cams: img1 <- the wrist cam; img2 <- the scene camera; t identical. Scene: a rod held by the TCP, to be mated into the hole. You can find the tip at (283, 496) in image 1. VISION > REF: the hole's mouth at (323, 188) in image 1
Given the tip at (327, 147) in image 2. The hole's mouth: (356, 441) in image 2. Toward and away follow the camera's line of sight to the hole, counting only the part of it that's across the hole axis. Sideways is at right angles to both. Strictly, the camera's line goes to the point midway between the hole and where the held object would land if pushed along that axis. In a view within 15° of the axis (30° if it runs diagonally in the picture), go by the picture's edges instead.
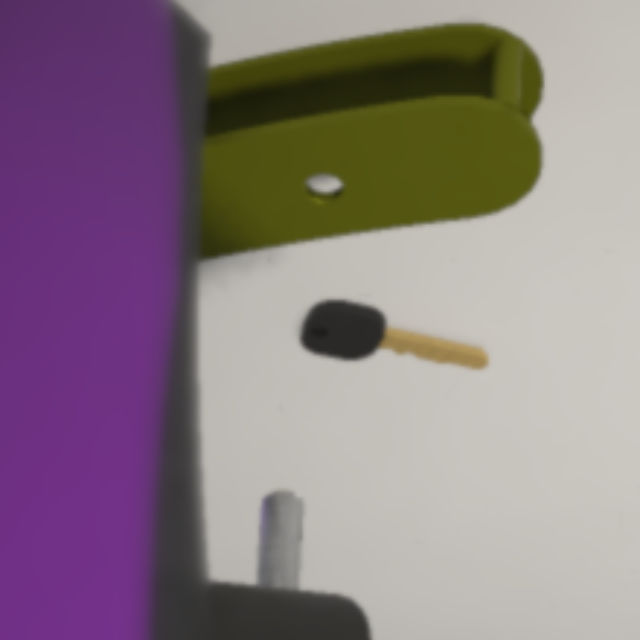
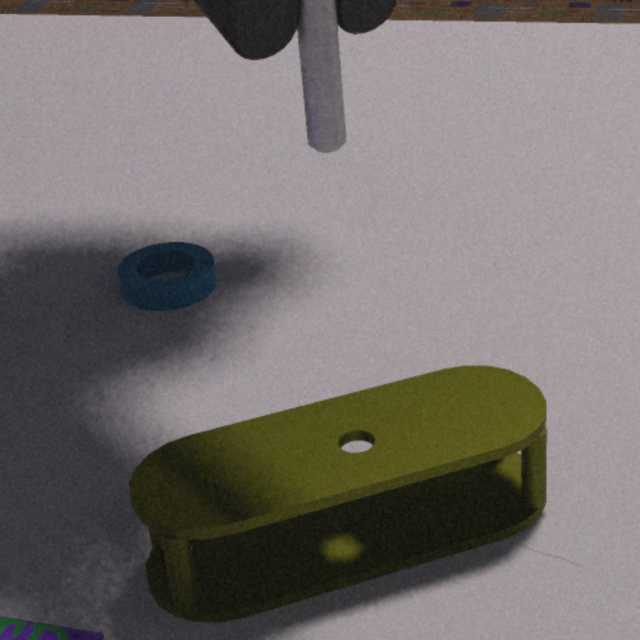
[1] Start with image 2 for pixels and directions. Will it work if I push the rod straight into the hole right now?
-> No. Shift the rod 0.6 mm right. Then push it straight in.
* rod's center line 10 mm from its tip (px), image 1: (278, 560)
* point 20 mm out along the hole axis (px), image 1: (310, 276)
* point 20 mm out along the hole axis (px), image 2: (348, 352)
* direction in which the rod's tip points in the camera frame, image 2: [0.04, 0.83, 0.56]
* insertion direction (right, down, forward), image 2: [0.04, 0.83, 0.56]
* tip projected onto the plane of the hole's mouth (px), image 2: (353, 441)
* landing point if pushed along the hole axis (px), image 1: (320, 188)
